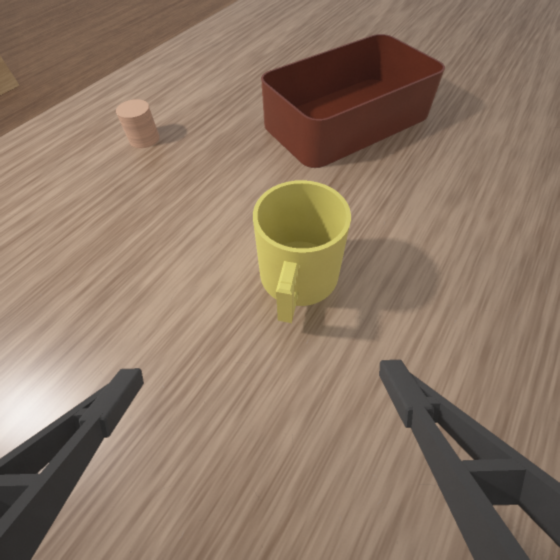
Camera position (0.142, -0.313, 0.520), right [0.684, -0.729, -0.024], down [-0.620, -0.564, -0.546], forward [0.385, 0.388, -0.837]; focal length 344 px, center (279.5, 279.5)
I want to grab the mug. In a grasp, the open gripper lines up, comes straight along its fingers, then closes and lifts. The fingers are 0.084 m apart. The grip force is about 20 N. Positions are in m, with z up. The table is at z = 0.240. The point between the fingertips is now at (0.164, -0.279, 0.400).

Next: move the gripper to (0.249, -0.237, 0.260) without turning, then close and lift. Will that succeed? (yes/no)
yes
